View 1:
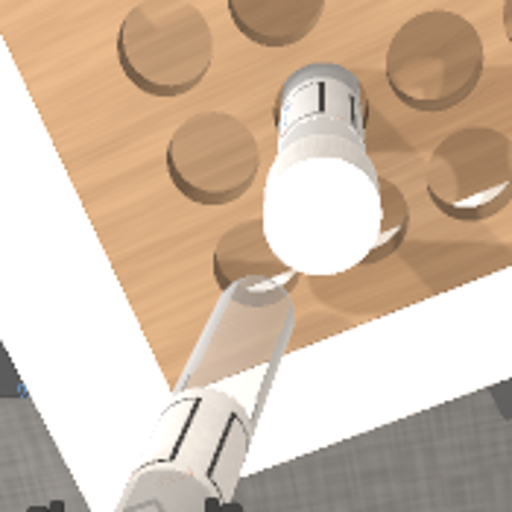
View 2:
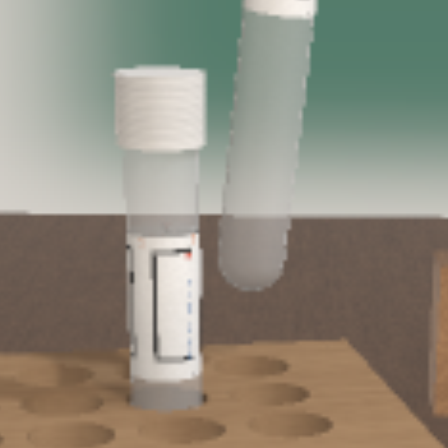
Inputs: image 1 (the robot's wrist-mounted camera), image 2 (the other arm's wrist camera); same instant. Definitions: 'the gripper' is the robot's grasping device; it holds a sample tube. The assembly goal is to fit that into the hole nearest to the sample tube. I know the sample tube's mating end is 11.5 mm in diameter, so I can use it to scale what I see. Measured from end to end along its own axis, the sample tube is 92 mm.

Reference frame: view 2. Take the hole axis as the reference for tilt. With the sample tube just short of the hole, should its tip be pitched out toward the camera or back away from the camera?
Out toward the camera

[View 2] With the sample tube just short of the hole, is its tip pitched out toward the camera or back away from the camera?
Back away from the camera

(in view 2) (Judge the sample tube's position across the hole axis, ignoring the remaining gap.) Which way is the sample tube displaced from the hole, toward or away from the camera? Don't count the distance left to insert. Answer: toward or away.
away

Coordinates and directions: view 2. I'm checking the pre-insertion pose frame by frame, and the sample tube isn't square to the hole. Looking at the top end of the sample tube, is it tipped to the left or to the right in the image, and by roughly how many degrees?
To the right, about 6.5°

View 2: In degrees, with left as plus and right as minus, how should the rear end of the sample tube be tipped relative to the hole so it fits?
+6.5°
